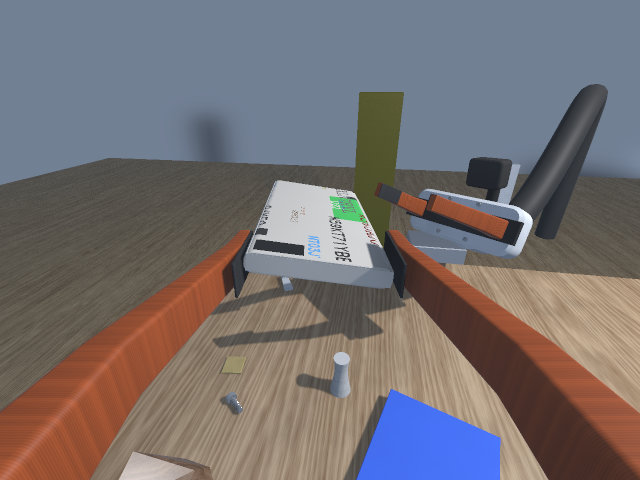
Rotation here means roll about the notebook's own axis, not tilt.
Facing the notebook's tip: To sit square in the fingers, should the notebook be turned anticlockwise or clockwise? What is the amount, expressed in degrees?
9.4° clockwise
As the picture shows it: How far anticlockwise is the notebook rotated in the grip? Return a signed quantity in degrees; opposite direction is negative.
-9.4
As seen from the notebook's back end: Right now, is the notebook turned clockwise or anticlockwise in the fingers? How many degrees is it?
9.4° clockwise
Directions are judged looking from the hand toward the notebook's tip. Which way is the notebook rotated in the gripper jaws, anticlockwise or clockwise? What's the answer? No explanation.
clockwise
